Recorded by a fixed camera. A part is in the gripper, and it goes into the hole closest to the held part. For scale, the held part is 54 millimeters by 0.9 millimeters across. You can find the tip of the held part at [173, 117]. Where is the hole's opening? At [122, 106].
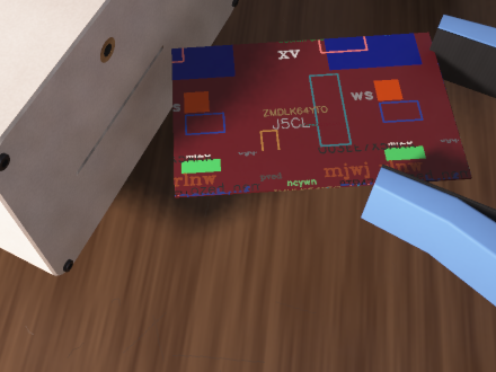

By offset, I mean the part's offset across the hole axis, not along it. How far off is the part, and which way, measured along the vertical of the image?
2.8 mm toward the top
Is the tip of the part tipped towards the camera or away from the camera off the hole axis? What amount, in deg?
towards, 14°
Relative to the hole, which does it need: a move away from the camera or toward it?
away
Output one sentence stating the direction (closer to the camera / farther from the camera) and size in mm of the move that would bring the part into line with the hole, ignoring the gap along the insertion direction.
Move it 6.0 mm farther from the camera.
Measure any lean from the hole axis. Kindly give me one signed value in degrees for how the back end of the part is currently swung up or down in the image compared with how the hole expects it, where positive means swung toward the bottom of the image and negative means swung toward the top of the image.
-26°
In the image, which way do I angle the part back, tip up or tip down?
Tip up
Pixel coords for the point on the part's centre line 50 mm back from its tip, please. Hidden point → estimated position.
[333, 107]
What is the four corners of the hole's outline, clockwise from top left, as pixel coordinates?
[162, 46], [162, 49], [78, 173], [77, 171]
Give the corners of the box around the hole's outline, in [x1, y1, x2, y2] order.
[77, 46, 162, 173]
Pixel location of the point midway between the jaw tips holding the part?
[403, 112]
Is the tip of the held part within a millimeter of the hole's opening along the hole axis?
no
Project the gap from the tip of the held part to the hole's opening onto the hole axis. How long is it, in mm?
19.5 mm
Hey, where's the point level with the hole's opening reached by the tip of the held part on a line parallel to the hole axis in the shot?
[119, 95]
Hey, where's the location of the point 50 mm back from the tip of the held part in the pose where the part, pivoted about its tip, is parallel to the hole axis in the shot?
[323, 181]
